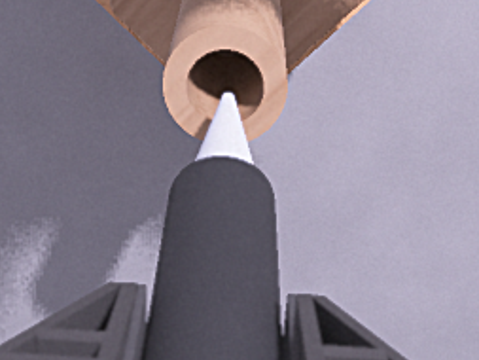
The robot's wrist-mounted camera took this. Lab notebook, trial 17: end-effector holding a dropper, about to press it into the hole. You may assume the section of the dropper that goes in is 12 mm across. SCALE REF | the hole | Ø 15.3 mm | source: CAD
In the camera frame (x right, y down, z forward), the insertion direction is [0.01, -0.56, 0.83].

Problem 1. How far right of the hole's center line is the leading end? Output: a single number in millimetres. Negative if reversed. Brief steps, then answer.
Leading end at (227, 98), hole at (225, 87)
Gap along the axis ≈ 6.2 mm
Pushed straight in, it lands at (228, 86)
Its miss has a component of 3.5 px right
Scale that way ≈ 5.12 px/mm
Offset = 3.5 / 5.12 = 0.7 mm
So: 0.7
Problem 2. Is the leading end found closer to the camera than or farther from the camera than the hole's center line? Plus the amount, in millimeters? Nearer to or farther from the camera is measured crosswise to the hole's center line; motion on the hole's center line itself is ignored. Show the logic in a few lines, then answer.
Leading end at (227, 98), hole at (225, 87)
Gap along the axis ≈ 6.2 mm
Pushed straight in, it lands at (228, 86)
Its miss has a component of 1.3 px closer to the camera
Scale that way ≈ 4.91 px/mm
Offset = 1.3 / 4.91 = 0.3 mm
So: closer, 0.3 mm
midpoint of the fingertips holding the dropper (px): (213, 344)
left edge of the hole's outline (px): (186, 84)
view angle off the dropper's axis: 22°
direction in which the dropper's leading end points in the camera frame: [0.01, -0.56, 0.83]
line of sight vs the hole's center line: 21°
